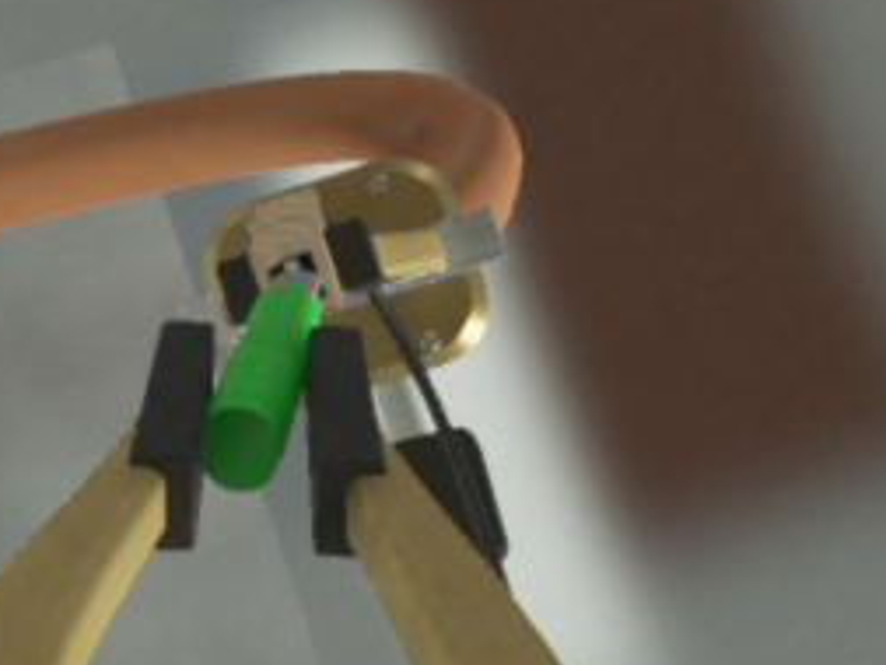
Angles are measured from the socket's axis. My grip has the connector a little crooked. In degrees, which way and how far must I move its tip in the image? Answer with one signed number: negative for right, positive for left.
8°
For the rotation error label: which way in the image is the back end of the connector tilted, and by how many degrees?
Left, 8°
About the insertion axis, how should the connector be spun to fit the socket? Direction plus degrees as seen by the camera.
CCW 21°
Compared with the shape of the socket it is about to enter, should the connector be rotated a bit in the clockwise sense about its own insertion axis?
No
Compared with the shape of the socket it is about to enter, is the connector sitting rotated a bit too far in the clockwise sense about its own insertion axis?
Yes
